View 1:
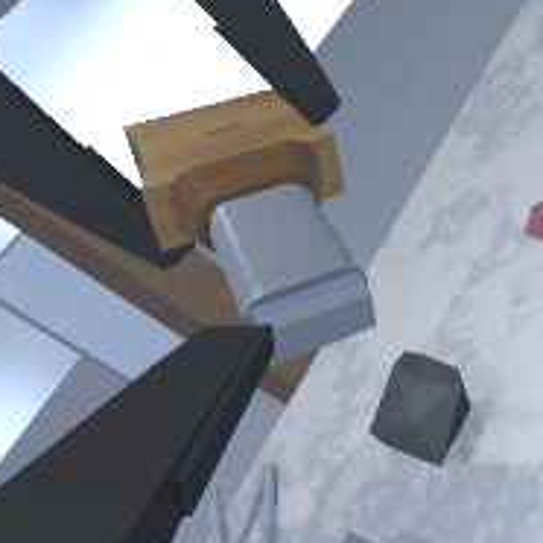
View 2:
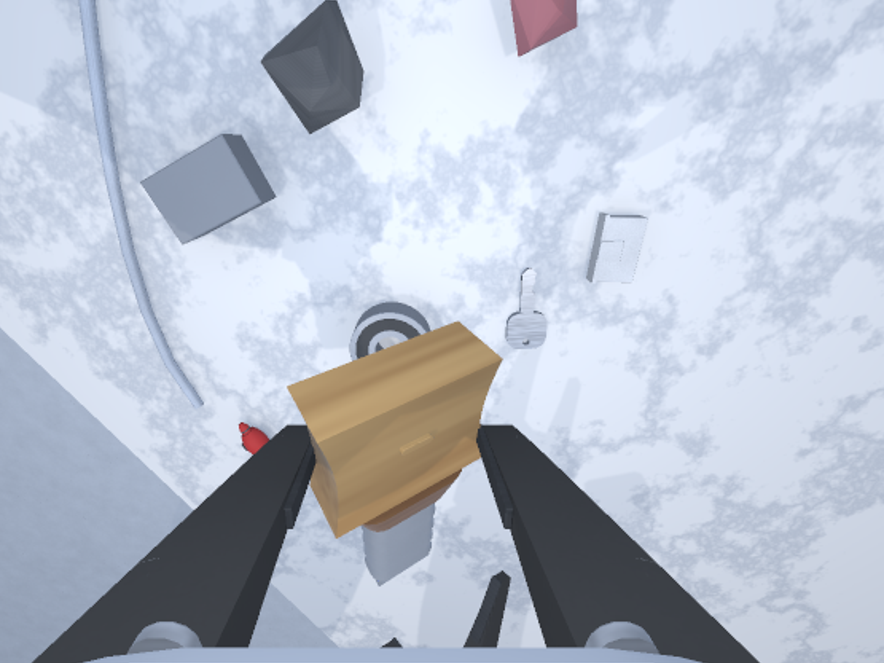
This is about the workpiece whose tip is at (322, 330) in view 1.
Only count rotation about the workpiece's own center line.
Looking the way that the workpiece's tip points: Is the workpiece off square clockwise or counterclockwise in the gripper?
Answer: counterclockwise
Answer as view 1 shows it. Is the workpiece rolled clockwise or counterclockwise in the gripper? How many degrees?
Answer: clockwise, 31°
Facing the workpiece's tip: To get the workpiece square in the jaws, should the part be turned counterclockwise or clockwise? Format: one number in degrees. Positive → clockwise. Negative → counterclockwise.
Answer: -31
